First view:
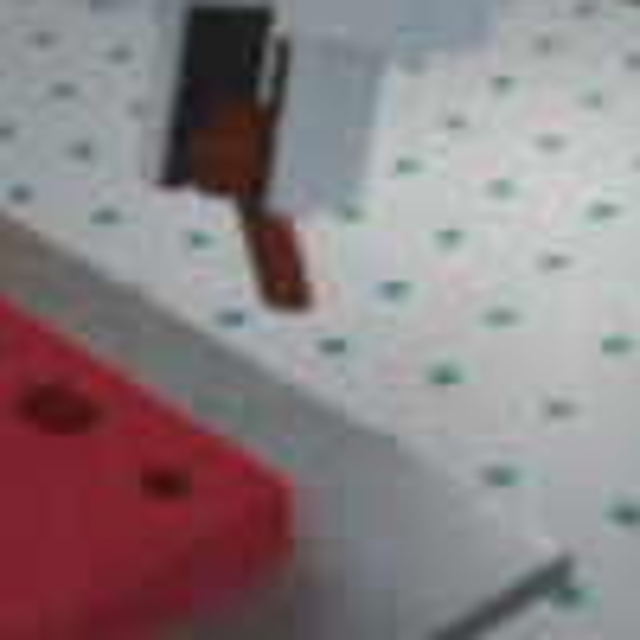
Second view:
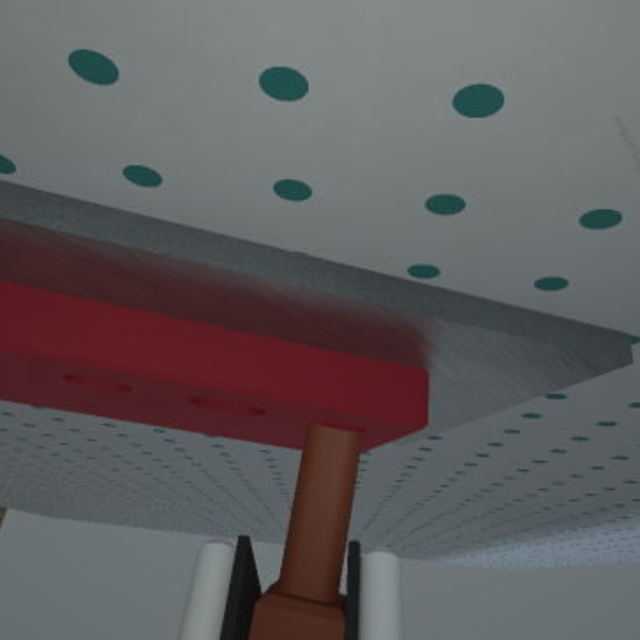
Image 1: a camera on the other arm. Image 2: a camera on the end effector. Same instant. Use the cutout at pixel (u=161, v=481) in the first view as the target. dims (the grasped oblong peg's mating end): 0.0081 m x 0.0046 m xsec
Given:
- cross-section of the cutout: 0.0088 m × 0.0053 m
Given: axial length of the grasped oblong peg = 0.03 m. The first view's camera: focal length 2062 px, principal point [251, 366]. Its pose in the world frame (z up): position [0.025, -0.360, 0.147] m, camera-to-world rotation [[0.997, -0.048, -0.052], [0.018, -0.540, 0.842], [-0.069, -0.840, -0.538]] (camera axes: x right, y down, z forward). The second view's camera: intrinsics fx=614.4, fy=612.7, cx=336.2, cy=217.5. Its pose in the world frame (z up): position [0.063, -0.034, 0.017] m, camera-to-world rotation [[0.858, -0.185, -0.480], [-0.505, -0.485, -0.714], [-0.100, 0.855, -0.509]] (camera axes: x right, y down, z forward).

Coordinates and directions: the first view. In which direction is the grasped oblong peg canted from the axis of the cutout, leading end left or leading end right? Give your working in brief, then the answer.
Leading end at [287, 301]
30 mm back along its center line: [239, 124]
If it were straight, that would be at [274, 107]
The difference has a component of 36.3 px left
At about 7.56 px/mm, that's 36.3 / 7.56 = 4.8 mm
Its tail end leans asin(4.8 / 30) = 9° that way, so its leading end points right
=> Right
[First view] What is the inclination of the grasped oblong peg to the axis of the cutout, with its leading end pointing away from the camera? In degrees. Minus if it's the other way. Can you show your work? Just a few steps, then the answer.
If it were straight, the grasped oblong peg would be seen about 59° from end-on
It's seen about 54° from end-on
Its tail end leans 59 - 54 = 5° closer to the camera, so its leading end points farther from the camera
=> 5
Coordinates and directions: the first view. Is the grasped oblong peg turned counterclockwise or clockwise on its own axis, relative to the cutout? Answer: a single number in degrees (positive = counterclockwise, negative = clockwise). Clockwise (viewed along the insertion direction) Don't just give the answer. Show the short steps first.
Across its leading end, its midline runs from [263, 298] to [312, 305]
Matched to the cutout, that would run from [269, 292] to [306, 311]
So it's rolled about 21° counterclockwise
=> 21
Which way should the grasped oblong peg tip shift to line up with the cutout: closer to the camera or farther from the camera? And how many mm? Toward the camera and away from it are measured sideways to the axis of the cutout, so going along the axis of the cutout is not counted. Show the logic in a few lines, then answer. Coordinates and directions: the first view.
The first view: leading end at [287, 301], cutout at [161, 481]
The second view: leading end at [335, 429], cutout at [345, 427]
Let g be the gap along the axis, d the offset away from the first view's camera, and s the offset to the right in the first view
s ≈ 19.2 mm
In the first view it looks 23.0 mm out along the axis: 0.81 g + 0.58 d - 0.03 s = 23.0
In the second view it looks 0.4 mm out along the axis: 0.98 g - 0.17 d - 0.12 s = 0.4
Solving: g = 7.9 mm, d = 29.6 mm
=> Closer, 29.6 mm
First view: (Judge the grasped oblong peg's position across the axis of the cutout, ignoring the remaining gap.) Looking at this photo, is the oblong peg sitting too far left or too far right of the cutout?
It's sitting too far right.
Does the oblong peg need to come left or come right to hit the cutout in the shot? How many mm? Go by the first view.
Left, 19.2 mm
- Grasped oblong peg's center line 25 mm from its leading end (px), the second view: [300, 633]
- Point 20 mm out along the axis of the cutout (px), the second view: [335, 541]
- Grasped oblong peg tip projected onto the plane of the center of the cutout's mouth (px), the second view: [340, 375]
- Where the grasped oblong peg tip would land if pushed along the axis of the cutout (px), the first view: [291, 348]
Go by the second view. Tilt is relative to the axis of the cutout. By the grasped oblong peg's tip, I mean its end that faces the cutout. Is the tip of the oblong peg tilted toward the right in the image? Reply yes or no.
yes
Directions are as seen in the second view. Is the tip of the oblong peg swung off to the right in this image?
Yes.
